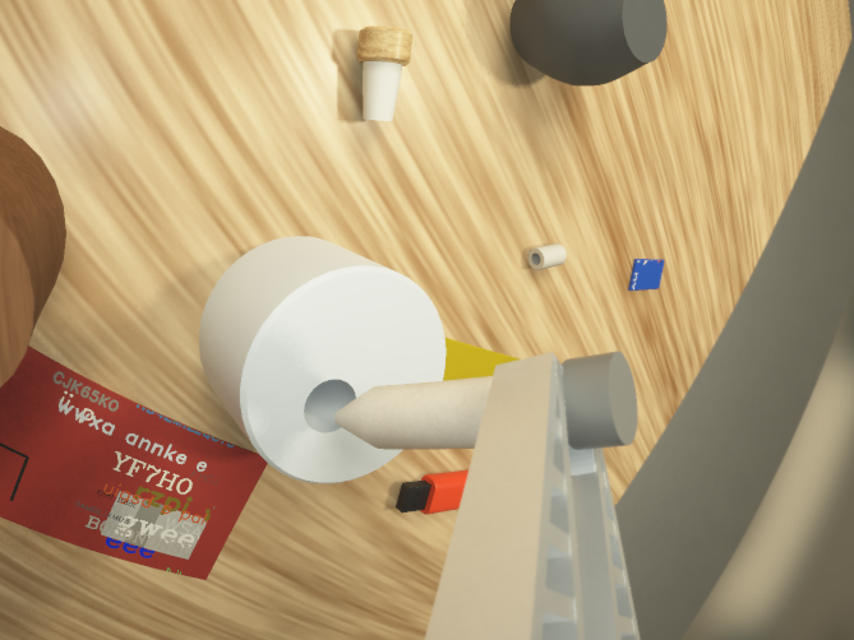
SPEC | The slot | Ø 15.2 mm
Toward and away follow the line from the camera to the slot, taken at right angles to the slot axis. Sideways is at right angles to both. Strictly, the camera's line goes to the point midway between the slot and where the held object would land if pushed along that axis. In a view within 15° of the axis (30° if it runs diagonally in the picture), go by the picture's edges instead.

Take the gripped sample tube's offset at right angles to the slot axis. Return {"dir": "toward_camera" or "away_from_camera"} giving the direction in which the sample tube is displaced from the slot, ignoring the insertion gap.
{"dir": "toward_camera"}

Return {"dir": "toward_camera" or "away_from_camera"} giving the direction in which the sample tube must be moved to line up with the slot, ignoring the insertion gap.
{"dir": "away_from_camera"}

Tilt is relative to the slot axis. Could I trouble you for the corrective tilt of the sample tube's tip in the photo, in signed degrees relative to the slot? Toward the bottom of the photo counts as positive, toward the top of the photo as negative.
-29°
